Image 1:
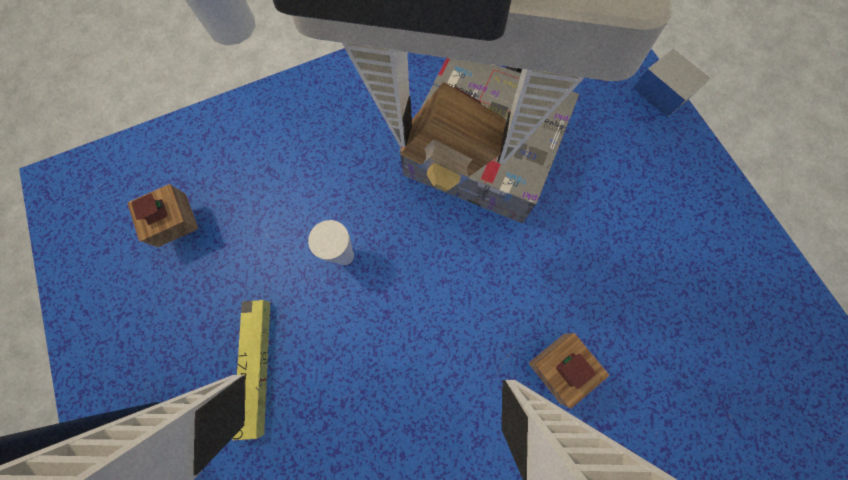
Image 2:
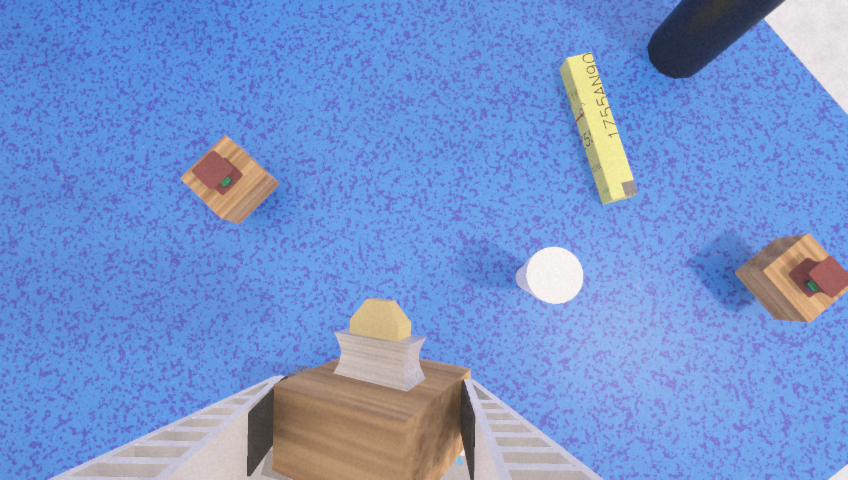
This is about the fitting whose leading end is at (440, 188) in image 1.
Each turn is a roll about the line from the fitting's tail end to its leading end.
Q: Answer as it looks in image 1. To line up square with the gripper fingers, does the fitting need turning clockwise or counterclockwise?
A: counterclockwise
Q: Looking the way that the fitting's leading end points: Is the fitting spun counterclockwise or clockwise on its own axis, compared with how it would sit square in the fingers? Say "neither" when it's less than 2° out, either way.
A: counterclockwise
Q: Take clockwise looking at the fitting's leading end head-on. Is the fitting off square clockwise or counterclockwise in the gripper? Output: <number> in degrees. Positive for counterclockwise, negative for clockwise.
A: -29
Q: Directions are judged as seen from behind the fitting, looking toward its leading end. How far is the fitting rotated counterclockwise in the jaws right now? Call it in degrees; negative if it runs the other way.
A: 29
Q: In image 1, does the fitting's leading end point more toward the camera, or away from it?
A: toward
